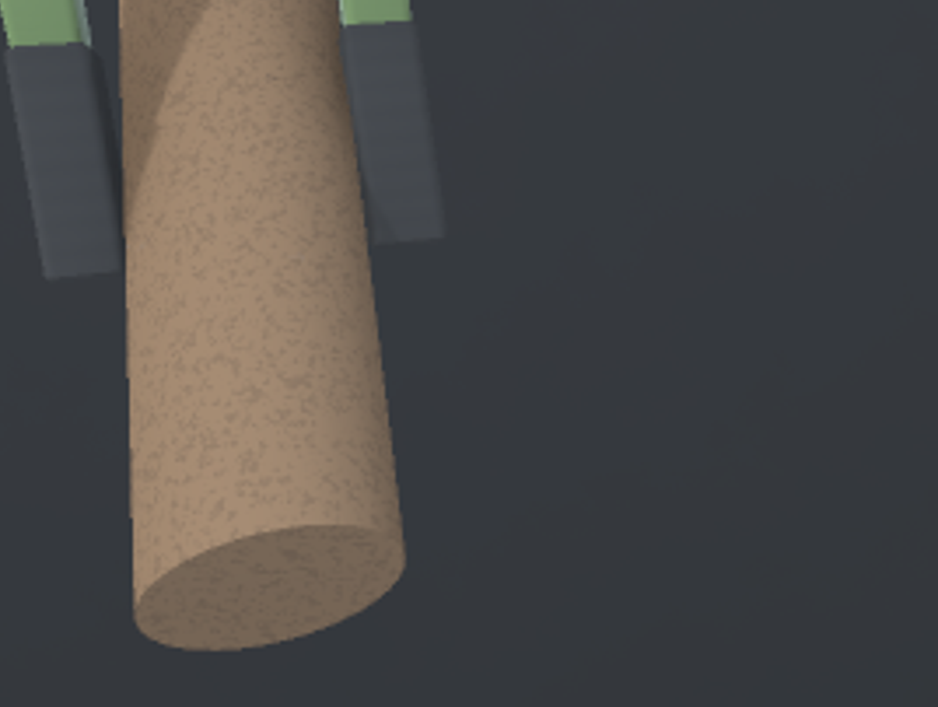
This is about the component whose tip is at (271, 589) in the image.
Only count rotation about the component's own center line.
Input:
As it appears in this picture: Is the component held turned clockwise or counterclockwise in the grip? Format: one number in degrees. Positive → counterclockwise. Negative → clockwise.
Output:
28

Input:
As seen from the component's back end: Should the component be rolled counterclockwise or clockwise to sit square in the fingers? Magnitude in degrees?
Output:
Counterclockwise, 28°

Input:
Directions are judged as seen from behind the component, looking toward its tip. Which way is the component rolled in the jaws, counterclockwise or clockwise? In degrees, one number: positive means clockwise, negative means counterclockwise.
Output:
28
